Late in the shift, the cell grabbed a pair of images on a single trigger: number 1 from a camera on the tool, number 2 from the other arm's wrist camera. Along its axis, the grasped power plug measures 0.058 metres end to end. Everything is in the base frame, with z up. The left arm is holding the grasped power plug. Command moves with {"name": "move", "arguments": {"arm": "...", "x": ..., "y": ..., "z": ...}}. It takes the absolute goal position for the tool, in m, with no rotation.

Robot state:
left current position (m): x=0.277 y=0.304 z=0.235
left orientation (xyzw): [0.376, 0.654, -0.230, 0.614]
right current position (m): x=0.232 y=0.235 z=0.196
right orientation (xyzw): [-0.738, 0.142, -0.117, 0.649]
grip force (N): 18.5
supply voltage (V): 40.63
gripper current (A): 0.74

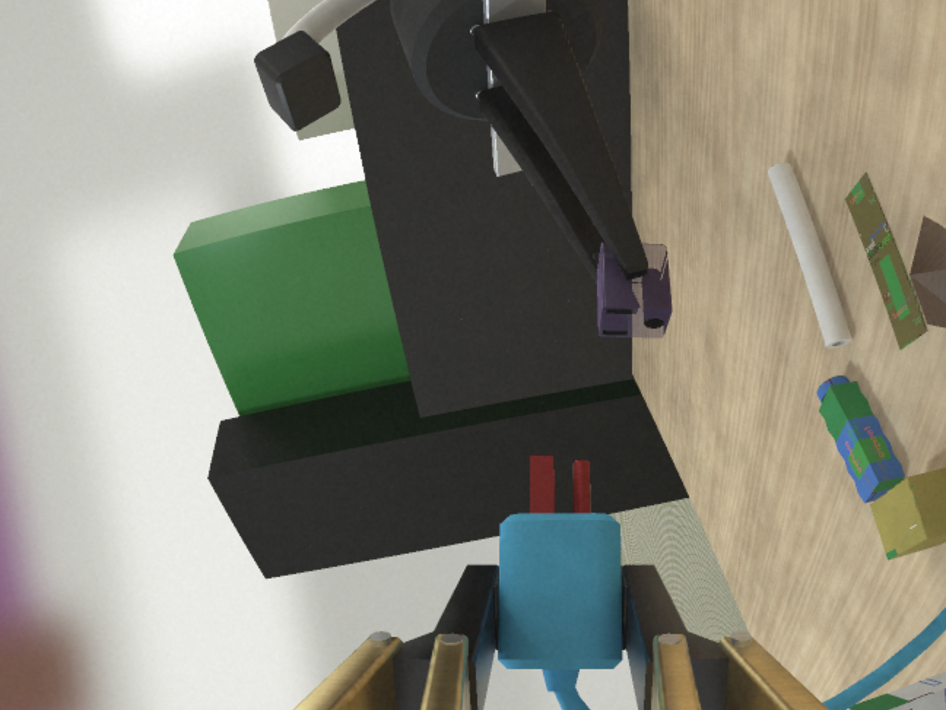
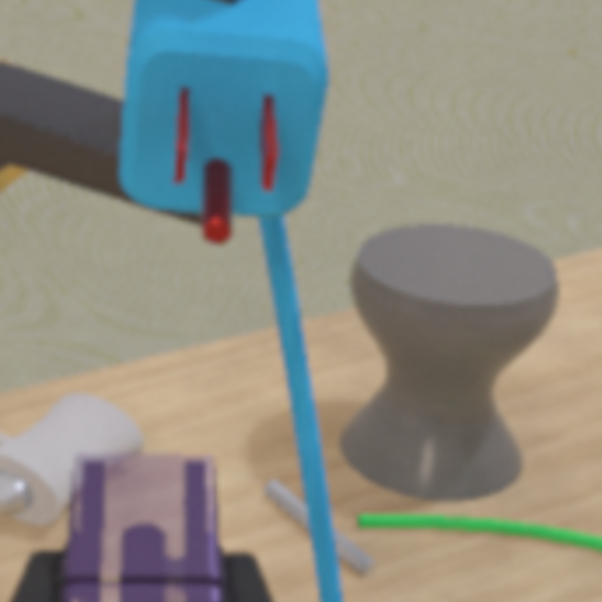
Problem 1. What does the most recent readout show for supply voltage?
40.63 V
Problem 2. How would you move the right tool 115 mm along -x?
{"name": "move", "arguments": {"arm": "right", "x": 0.117, "y": 0.235, "z": 0.196}}
